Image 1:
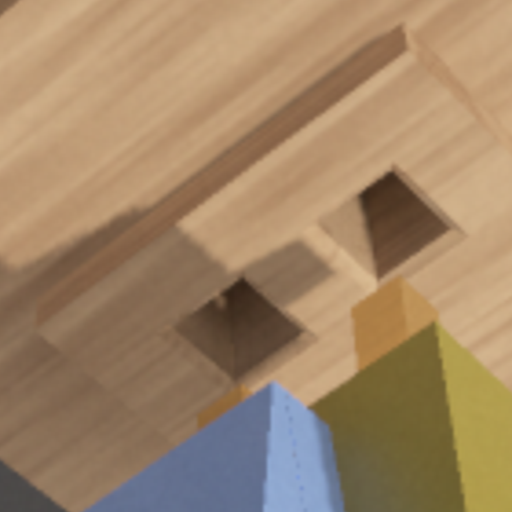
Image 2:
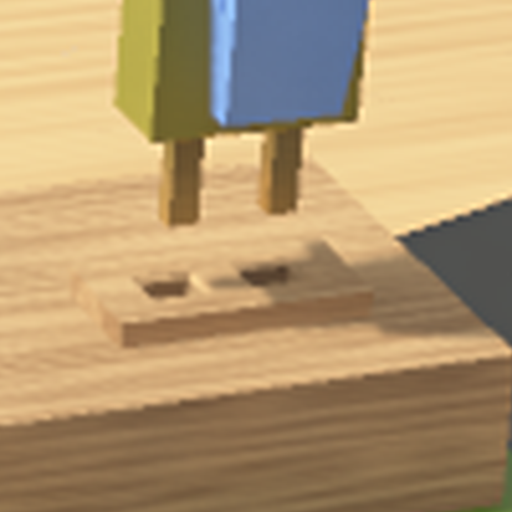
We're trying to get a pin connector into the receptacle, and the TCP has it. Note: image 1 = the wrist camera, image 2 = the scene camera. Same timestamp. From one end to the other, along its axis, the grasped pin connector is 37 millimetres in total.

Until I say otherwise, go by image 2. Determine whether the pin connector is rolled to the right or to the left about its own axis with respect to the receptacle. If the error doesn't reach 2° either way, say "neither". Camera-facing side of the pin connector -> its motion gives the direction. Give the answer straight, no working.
neither

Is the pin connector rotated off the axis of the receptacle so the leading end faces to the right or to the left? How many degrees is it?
0°
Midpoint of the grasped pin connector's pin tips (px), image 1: (315, 363)
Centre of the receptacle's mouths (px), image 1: (310, 286)
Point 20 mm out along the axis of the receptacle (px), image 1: (329, 507)
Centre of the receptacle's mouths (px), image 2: (222, 278)
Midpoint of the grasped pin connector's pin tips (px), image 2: (227, 214)
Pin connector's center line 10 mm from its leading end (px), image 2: (234, 135)
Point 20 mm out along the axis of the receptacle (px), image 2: (236, 119)
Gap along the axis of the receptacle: 8 mm
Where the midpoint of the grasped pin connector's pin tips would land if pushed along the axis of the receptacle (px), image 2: (222, 280)
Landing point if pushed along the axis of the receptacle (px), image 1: (308, 280)
